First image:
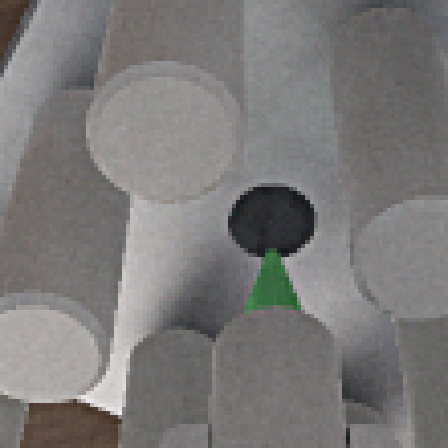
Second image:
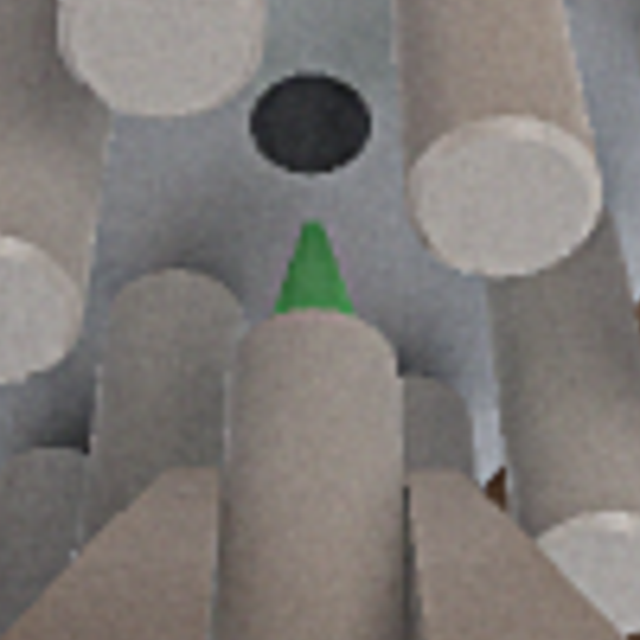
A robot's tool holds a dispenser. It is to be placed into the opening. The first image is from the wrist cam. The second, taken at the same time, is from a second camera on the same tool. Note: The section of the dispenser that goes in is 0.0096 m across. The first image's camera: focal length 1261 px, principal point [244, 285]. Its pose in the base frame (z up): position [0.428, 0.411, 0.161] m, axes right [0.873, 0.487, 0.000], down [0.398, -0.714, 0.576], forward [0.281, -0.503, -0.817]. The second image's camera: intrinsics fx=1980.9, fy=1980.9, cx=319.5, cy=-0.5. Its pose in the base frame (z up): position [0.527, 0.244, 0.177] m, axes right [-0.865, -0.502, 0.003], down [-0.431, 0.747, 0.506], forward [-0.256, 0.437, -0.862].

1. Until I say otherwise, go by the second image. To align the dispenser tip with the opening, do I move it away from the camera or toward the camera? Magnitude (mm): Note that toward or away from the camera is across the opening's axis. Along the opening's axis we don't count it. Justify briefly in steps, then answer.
The second image: tip at [313, 227], opening at [310, 124]
The first image: tip at [271, 256], opening at [272, 222]
Let g be the gap along the axis, d the offset away from the second image's camera, and s the offset to the right in the second image
s ≈ 0.2 mm
In the second image it looks 9.3 mm out along the axis: 0.56 g + 0.83 d = 9.3
In the first image it looks 4.1 mm out along the axis: 0.54 g - 0.84 d - 0.02 s = 4.1
Solving: g = 12.2 mm, d = 3.0 mm
Answer: Toward, 3.0 mm
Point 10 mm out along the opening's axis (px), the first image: [273, 265]
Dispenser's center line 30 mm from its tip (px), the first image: [277, 418]
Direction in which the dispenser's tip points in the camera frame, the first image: [0.00, -0.58, 0.82]
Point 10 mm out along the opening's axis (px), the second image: [310, 186]
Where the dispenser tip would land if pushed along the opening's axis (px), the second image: [313, 150]
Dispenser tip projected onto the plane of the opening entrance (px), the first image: [270, 203]
